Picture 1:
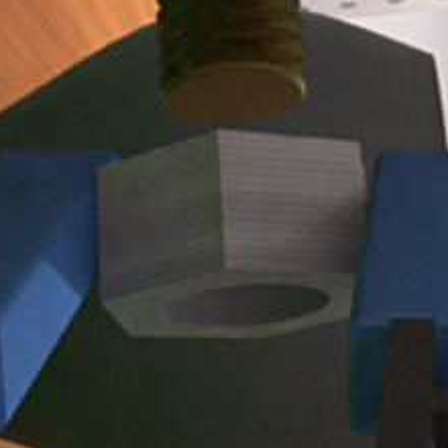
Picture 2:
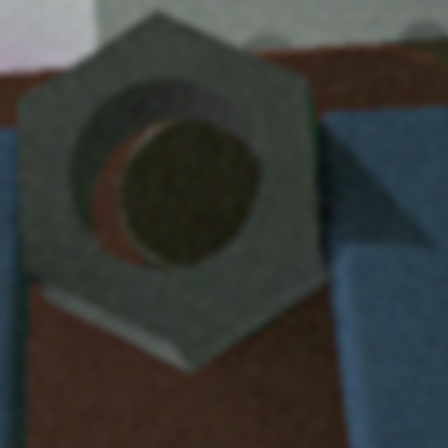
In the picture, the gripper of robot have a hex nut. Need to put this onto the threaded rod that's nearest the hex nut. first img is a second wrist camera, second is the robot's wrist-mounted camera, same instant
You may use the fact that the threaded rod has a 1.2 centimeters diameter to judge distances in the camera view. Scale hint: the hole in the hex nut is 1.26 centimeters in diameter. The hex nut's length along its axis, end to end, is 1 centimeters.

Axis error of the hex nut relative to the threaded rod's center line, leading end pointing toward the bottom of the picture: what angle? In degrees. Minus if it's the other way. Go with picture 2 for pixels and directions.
0
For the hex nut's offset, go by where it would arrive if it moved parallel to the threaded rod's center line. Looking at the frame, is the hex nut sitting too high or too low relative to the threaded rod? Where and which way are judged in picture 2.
Too low
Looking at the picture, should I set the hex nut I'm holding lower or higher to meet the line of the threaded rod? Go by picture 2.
higher
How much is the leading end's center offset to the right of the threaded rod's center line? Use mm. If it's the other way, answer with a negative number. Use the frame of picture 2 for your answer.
-0.1
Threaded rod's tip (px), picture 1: (234, 98)
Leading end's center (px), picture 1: (237, 176)
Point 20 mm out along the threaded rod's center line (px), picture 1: (249, 343)
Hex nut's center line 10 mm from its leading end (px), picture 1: (245, 303)
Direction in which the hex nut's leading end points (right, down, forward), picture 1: [-0.11, -0.93, 0.35]
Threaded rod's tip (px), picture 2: (195, 192)
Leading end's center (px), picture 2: (182, 208)
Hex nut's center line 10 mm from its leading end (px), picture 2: (164, 173)
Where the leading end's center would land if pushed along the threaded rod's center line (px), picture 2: (195, 232)
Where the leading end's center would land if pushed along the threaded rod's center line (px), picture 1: (232, 84)
